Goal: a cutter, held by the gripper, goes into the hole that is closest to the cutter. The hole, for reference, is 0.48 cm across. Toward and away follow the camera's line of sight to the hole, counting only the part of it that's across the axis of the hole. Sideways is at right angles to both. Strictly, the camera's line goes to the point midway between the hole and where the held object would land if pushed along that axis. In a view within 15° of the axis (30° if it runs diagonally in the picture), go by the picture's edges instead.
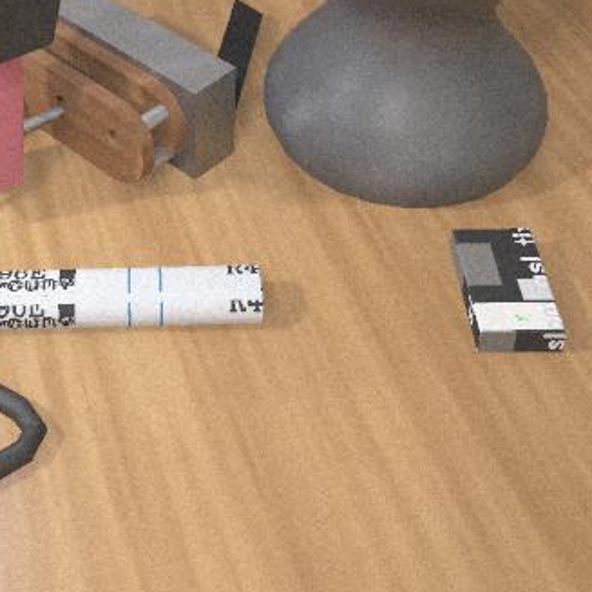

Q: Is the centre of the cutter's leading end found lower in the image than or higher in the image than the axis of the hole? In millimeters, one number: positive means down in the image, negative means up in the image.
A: +1.8
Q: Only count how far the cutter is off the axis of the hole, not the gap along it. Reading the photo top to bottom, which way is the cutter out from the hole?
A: Toward the bottom
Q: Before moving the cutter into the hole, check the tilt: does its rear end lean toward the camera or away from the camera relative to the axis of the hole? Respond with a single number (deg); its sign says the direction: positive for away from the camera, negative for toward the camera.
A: +6
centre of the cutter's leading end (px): (62, 110)
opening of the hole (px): (61, 104)
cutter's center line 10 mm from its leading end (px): (34, 123)
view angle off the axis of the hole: 60°
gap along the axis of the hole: 1.7 mm
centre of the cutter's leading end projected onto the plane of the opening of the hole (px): (66, 107)
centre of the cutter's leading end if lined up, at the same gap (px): (57, 106)
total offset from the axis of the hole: 2.2 mm
